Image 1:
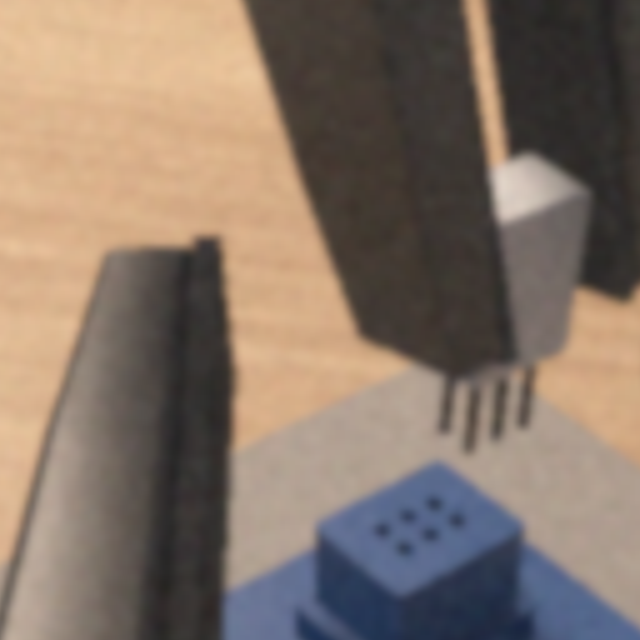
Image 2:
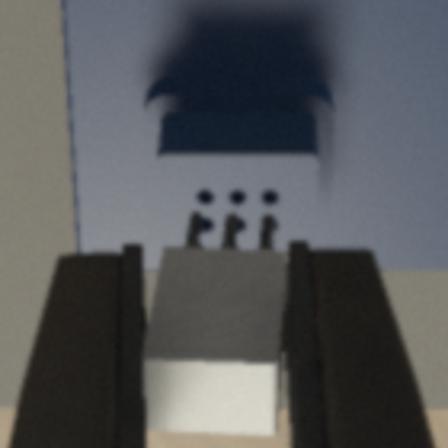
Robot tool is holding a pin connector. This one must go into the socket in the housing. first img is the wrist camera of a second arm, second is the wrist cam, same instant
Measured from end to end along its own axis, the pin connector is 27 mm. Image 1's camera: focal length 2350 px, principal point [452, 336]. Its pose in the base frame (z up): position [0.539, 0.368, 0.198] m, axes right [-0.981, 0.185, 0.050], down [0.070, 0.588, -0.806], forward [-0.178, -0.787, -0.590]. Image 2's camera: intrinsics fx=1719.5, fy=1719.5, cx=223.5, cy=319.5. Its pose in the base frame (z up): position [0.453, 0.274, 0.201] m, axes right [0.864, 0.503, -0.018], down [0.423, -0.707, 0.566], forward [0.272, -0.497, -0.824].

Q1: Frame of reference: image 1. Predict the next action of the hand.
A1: Swing the pin connector's back end 3° to the left and 2° toward the viewer, pivoting on its tip. Shift the pin connector 6 mm to the left and 6 mm away from the viewer. Then push it straight in.
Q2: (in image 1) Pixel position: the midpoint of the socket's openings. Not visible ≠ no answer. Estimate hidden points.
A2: [420, 525]
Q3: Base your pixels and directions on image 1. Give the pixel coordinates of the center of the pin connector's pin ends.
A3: [483, 428]
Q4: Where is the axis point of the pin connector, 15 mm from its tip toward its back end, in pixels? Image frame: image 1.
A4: [500, 298]
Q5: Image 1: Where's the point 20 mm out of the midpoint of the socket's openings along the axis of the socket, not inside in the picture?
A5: [428, 369]
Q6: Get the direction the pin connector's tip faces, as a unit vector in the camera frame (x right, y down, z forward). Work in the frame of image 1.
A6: [-0.10, 0.82, 0.56]
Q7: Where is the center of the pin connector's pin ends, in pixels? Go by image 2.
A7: [232, 233]
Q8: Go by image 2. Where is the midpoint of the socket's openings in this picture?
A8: [237, 211]
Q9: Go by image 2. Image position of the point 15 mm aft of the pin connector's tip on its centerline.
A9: [220, 319]
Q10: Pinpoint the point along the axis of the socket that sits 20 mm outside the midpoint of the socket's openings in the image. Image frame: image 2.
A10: [235, 314]
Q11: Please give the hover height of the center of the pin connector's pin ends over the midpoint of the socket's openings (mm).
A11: 17
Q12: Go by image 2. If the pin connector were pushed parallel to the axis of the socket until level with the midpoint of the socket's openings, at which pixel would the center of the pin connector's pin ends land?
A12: [234, 147]
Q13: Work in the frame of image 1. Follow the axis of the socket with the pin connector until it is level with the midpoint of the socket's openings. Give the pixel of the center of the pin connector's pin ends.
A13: [473, 564]
